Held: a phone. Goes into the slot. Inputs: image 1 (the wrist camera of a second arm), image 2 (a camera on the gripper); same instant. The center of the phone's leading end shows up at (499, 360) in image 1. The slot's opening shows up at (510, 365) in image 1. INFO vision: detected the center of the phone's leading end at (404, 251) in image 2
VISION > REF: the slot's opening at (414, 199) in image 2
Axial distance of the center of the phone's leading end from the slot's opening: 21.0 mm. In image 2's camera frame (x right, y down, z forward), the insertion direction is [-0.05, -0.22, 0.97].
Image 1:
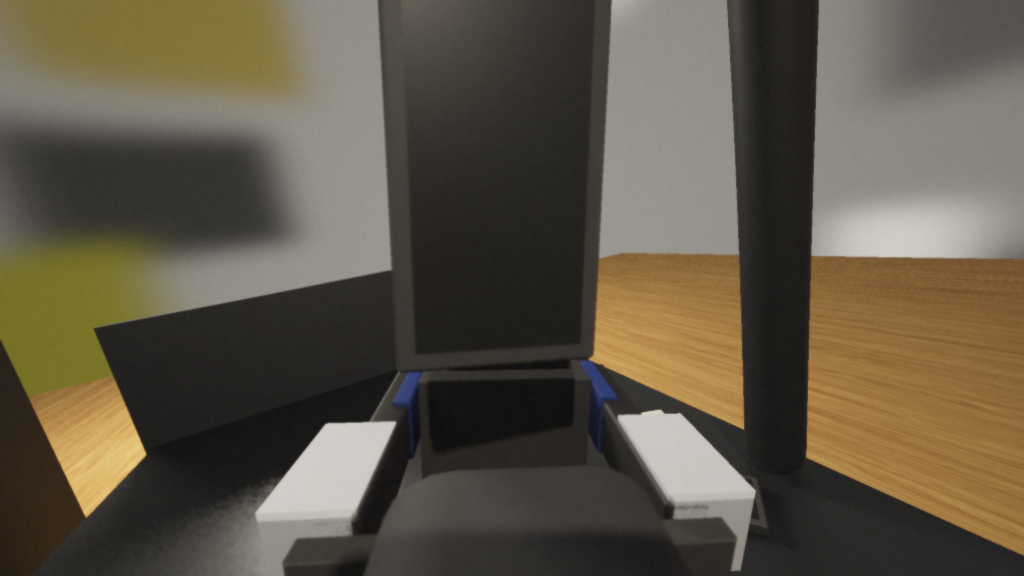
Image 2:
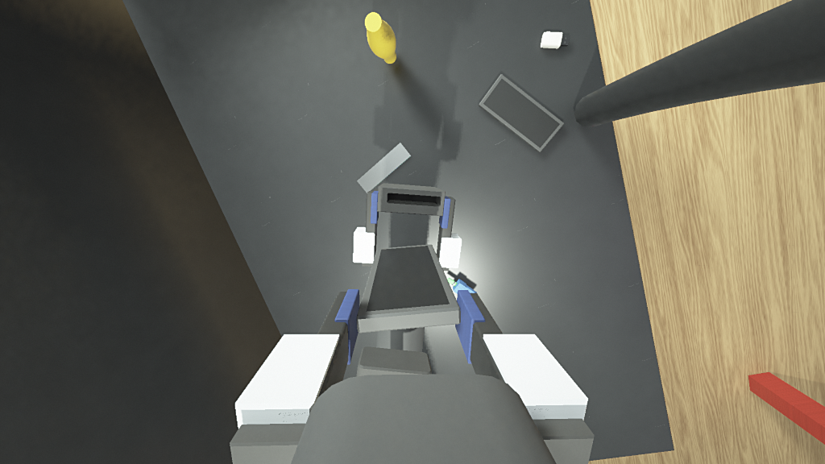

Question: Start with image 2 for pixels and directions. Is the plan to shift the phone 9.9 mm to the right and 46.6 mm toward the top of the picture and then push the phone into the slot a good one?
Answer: Not yet. Turn the phone 9° clockwise, as seen from its back end. Then make that move, and slide it straight in.
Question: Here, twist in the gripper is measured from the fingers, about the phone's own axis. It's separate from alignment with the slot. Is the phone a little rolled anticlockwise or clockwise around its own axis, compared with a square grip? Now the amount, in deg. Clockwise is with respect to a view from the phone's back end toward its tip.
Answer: 6° anticlockwise
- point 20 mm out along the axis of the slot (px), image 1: (511, 319)
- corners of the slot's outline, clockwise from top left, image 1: (448, 361), (569, 359), (575, 368), (445, 371)
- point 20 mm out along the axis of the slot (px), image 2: (415, 202)
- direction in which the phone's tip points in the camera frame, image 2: [-0.05, -0.22, 0.97]
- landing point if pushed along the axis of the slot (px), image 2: (404, 245)
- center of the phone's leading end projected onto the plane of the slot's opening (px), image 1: (498, 430)
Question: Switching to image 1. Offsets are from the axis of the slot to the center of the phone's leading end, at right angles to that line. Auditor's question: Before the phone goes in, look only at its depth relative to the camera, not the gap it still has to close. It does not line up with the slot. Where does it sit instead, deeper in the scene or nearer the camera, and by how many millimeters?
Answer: Nearer the camera, 47.5 mm
